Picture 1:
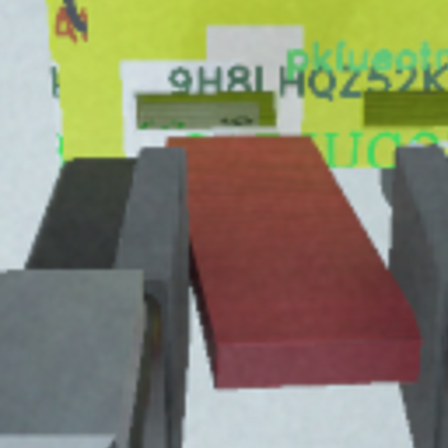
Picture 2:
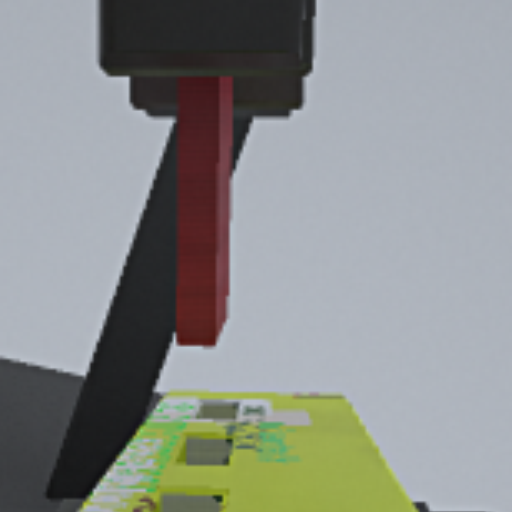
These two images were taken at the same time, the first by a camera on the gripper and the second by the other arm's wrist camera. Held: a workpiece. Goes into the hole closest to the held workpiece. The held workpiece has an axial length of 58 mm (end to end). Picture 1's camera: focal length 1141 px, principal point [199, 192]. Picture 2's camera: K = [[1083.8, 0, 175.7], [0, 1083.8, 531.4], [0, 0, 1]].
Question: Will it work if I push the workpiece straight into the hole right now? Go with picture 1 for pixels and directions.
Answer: Not yet. Tilt the workpiece's tail end 8.1° left, pivoting on its tip. Twist it 2.7° counterclockwise, as seen from its tail end. Move the workpiece 5 mm left and 2 mm closer to the camera. Then slide it straight in.
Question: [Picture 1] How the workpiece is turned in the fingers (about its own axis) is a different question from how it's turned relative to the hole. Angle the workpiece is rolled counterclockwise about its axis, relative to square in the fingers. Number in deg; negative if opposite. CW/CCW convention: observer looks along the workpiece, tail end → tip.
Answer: -2.7
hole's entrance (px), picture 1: [206, 111]
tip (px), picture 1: [237, 151]
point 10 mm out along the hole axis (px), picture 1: [204, 134]
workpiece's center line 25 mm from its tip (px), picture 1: [266, 224]
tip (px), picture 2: [203, 330]
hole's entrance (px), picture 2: [217, 409]
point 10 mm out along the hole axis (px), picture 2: [219, 340]
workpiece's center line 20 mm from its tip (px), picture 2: [206, 182]
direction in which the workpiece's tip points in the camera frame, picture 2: [0.00, 0.93, 0.38]
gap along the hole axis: 12 mm
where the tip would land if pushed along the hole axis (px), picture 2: [202, 412]
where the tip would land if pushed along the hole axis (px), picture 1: [237, 123]
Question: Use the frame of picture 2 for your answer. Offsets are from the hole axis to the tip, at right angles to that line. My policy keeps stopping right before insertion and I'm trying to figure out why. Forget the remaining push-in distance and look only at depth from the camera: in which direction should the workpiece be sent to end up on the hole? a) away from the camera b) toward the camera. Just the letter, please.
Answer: a
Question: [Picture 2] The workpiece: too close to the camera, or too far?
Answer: Too close
